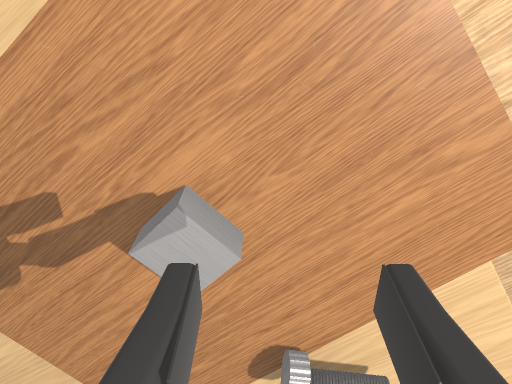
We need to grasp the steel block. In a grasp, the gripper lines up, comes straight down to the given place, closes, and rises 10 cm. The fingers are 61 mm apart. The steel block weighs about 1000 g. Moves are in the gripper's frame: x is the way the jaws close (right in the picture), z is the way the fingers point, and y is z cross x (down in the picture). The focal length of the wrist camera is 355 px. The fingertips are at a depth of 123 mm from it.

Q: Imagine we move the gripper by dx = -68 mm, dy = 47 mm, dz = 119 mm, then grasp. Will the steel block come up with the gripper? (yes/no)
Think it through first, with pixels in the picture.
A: Open fingertips: (135, 219) and (221, 220)
Their height above the table: 38 mm
Way in: clear.
Between the pads: nothing. They close 2 mm short of it.
Answer: no
